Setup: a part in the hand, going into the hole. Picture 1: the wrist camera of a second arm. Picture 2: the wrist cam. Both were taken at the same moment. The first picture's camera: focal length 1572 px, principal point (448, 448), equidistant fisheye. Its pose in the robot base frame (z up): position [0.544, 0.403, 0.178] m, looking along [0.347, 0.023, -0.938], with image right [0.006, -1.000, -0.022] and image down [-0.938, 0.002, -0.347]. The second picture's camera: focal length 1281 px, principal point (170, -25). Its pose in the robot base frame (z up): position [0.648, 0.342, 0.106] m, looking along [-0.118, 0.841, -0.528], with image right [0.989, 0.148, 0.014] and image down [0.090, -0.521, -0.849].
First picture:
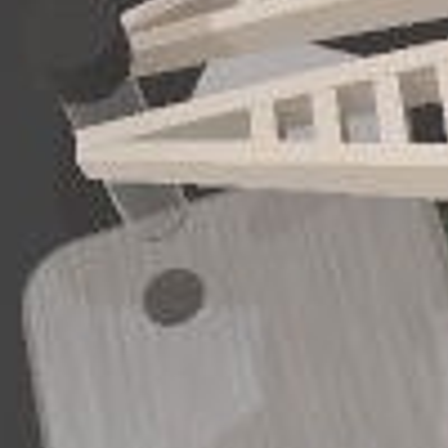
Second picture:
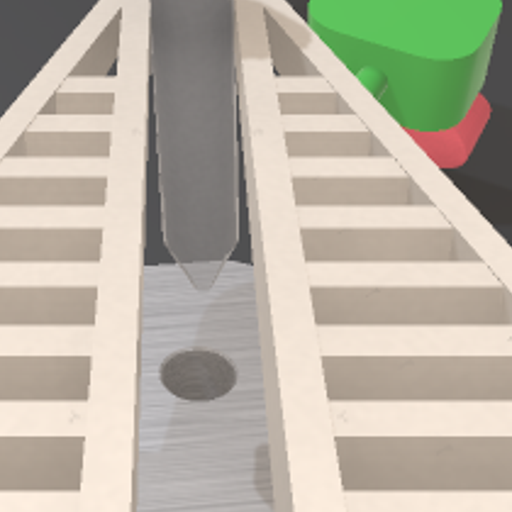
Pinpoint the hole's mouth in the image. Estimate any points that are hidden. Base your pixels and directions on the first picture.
(172, 295)

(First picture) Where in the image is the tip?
(167, 235)

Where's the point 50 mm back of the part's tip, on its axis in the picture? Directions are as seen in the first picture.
(70, 31)

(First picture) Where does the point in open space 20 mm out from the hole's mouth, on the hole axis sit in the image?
(125, 232)

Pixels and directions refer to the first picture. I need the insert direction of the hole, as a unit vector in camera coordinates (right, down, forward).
[0.14, 0.31, 0.94]

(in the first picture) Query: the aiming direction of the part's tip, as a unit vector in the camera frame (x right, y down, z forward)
[0.03, 0.29, 0.96]

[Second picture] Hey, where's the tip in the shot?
(203, 285)

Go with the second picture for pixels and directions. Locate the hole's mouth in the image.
(198, 373)

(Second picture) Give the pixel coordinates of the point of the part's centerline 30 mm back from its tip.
(193, 60)

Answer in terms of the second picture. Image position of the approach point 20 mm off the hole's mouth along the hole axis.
(200, 233)

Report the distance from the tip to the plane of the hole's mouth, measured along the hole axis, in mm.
16.4 mm

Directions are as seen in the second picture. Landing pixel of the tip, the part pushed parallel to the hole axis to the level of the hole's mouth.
(201, 399)

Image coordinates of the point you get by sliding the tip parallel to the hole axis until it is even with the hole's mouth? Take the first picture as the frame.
(203, 287)

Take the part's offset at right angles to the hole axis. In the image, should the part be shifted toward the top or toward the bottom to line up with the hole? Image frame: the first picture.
Toward the bottom

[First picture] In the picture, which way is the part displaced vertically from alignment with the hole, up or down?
Up

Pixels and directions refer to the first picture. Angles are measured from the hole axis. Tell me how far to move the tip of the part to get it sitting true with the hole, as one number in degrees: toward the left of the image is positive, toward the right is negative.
-6.3°

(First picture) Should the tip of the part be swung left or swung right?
It should be swung right.

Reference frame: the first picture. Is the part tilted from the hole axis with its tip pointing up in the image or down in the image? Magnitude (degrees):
up, 1.6 degrees

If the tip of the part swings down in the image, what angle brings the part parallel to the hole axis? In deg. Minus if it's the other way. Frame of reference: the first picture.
+1.6

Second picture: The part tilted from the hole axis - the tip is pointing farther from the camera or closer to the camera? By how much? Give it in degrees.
farther, 6.1 degrees
